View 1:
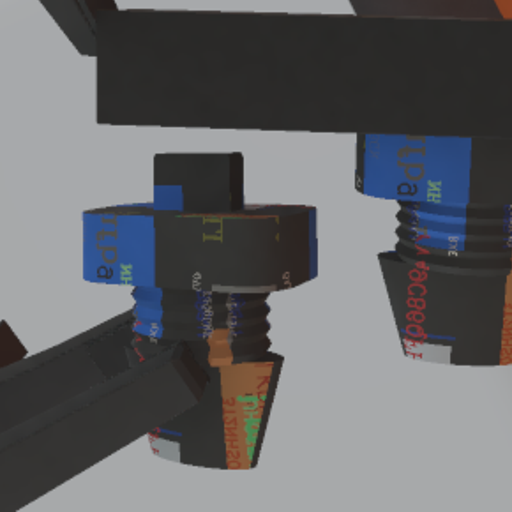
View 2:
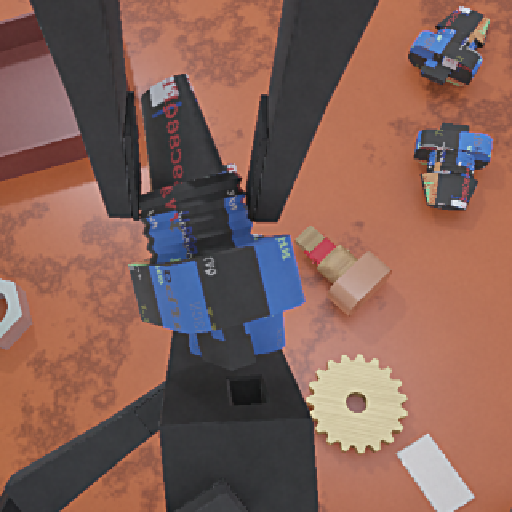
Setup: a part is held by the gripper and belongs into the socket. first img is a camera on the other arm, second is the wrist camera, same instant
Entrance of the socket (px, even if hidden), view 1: [218, 114]
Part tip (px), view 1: [197, 153]
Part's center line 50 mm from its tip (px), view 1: [202, 433]
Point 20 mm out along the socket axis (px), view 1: [216, 220]
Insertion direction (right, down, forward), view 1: [0.03, -0.99, -0.11]
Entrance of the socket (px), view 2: [246, 389]
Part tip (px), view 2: [228, 361]
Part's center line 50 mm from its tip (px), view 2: [168, 109]
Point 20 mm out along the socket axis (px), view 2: [239, 290]
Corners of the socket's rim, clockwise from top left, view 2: [229, 377], [259, 375], [267, 402], [232, 404]
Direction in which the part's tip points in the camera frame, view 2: [0.23, 0.97, 0.03]
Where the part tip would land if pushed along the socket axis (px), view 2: [231, 395]
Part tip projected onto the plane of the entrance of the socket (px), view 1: [198, 116]
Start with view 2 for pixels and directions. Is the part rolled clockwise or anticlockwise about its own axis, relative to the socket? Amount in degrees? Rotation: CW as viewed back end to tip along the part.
Anticlockwise, 20°
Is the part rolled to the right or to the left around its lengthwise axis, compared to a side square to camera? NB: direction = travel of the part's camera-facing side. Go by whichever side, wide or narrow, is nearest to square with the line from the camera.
Right
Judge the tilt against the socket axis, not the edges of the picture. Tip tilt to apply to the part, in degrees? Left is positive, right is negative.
+9°
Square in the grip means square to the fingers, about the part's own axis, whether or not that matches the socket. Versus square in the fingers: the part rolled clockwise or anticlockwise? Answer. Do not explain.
Anticlockwise
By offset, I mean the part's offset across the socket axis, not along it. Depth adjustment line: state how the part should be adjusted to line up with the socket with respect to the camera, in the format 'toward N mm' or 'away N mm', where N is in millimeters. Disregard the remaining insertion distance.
away 3.2 mm
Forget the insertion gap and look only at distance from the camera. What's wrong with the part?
Too close to the camera.
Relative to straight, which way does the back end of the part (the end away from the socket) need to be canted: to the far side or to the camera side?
Camera side
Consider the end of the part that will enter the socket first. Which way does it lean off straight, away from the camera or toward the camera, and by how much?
Toward the camera, 3°
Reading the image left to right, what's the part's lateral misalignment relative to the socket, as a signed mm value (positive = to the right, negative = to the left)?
-3.2 mm
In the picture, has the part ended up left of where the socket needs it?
Yes
